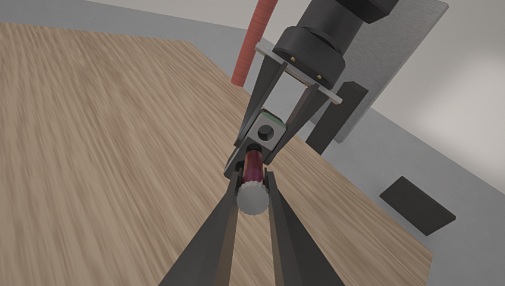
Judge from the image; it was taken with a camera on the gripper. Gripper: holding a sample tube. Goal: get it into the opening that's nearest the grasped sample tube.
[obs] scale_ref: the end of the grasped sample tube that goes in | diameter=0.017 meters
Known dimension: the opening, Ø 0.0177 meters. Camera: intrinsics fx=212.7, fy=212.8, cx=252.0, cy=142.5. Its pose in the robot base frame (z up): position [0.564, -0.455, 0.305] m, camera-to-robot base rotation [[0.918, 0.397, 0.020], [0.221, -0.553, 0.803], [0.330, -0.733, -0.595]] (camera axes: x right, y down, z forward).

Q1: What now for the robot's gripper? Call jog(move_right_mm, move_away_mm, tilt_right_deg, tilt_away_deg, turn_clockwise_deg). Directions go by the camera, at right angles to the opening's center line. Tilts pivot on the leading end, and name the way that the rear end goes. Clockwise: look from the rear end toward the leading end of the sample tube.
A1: jog(0.0, -0.2, 0, 0, 0)

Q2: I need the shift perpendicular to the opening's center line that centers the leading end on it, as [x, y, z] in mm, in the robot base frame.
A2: [0.0, 0.1, 0.2]

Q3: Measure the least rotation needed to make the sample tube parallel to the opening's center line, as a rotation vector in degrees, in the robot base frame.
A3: [0, 0, 0]

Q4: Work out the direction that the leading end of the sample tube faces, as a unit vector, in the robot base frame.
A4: [-0.07, 0.92, -0.38]

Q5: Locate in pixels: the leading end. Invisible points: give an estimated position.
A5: (253, 157)

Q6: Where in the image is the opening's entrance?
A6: (254, 151)

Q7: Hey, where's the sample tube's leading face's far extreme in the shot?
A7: (253, 164)

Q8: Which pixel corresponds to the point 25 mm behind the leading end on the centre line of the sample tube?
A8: (253, 167)

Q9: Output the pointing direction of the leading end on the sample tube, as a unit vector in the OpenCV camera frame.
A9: [0.01, -0.26, 0.96]

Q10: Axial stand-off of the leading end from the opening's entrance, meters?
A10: Unclear at this size: about 0.0020 to 0.0260 m. A closer look would settle it.

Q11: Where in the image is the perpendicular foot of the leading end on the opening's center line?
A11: (254, 157)
